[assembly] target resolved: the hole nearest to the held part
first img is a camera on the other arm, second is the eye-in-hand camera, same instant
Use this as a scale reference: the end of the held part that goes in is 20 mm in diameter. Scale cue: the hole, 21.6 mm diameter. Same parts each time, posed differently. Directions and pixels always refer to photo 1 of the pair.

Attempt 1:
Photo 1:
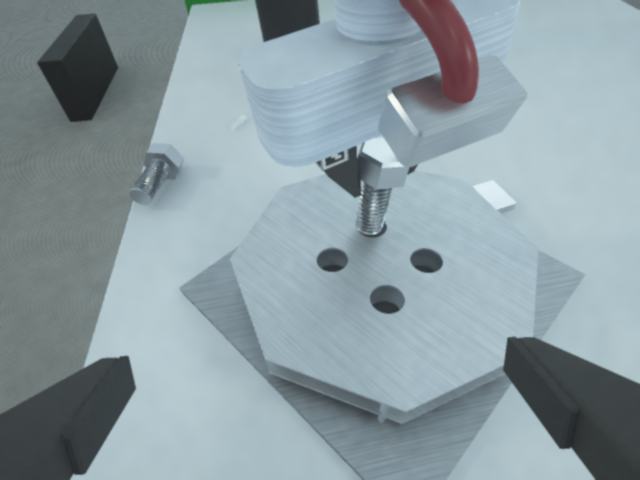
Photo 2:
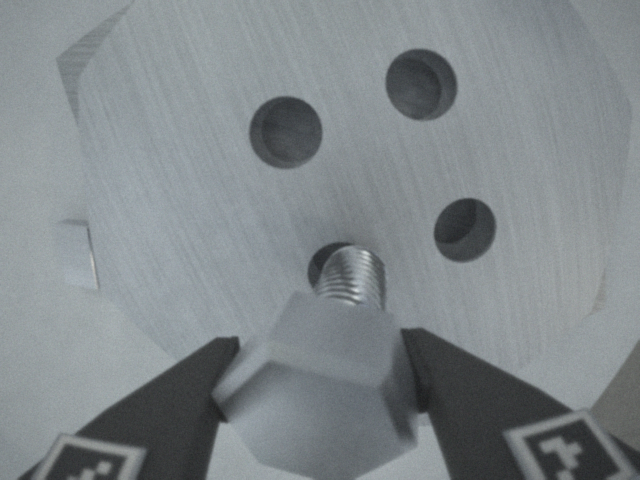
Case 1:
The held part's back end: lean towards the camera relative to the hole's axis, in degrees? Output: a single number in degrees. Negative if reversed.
-5
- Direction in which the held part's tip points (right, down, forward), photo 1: [-0.10, 0.72, 0.69]

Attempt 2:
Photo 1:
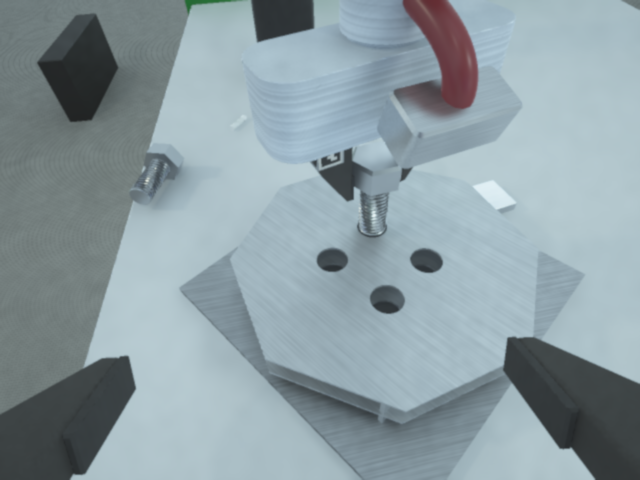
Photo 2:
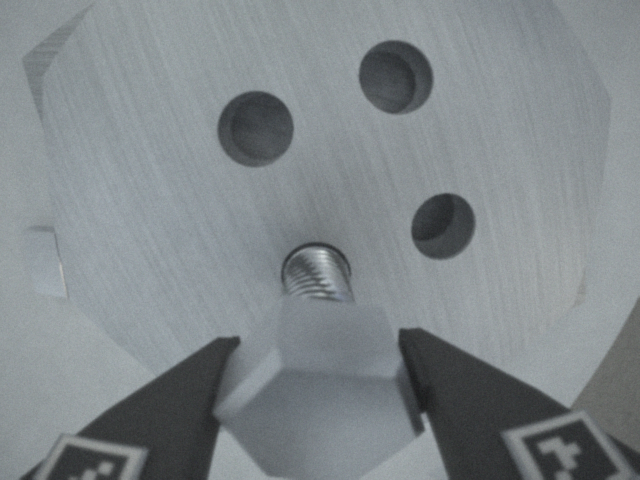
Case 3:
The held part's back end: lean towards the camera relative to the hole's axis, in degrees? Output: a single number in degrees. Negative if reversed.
0
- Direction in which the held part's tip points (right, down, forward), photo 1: [0.04, 0.67, 0.74]
